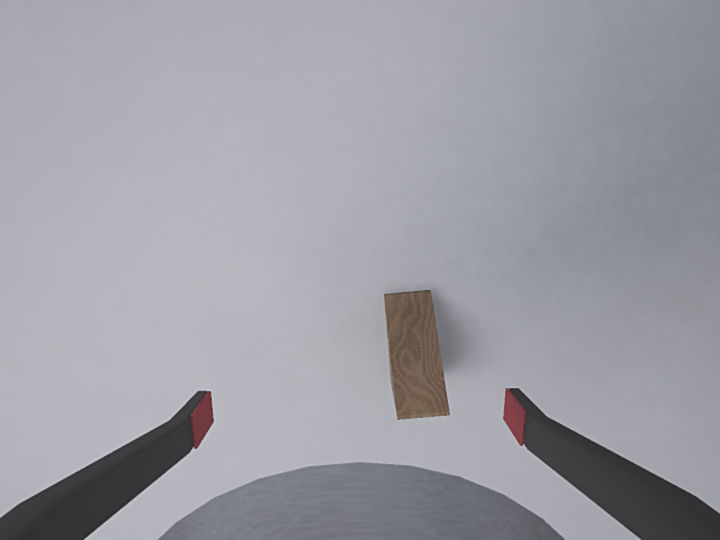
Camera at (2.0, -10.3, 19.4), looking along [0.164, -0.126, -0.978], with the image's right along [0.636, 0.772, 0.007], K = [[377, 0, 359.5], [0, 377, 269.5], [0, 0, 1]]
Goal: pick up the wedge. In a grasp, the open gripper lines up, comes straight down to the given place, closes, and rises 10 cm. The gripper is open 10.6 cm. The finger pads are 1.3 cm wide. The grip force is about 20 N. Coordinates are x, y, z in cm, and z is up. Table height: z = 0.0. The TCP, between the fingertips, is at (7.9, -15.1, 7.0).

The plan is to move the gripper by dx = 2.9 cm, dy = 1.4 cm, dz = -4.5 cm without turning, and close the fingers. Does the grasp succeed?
Yes.

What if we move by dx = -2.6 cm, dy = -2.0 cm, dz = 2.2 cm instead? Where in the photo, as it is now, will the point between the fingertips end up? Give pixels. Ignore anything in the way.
(253, 423)

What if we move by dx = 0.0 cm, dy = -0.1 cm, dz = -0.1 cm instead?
(356, 404)
